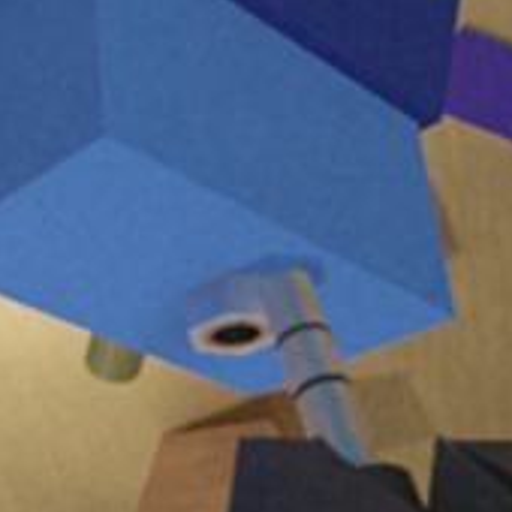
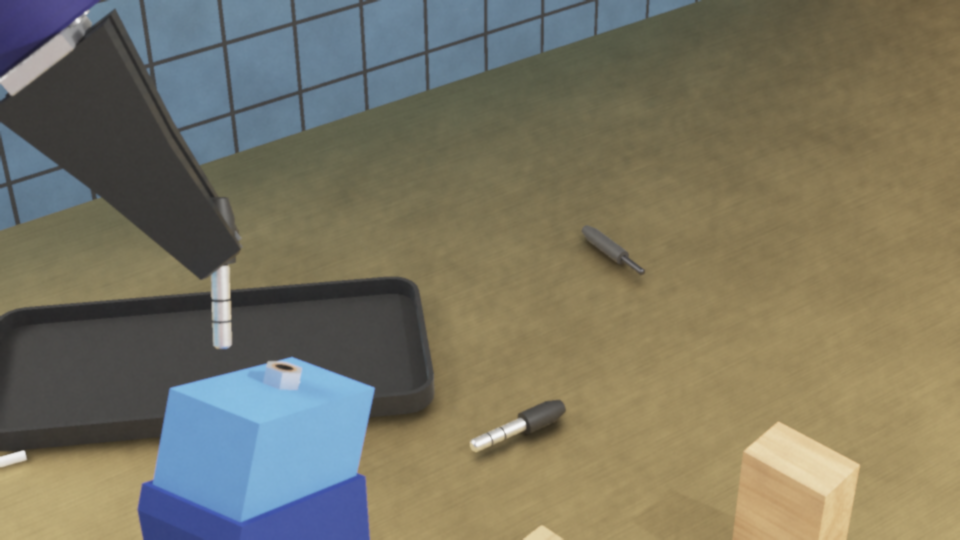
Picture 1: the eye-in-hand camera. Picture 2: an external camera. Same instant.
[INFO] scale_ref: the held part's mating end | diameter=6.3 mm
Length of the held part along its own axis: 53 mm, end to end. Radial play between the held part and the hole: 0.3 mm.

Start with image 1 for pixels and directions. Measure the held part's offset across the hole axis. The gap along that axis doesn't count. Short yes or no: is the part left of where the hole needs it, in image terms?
No

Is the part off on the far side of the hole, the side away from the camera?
No

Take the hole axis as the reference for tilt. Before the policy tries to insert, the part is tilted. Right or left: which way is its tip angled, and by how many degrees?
Left, 9.9 degrees

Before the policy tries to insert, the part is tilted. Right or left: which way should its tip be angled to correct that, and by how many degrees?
Right, 9.9 degrees

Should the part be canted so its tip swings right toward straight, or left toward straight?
Right

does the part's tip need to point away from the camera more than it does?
no

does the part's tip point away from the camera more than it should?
yes

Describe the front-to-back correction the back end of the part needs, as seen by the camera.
Leaning away from the camera
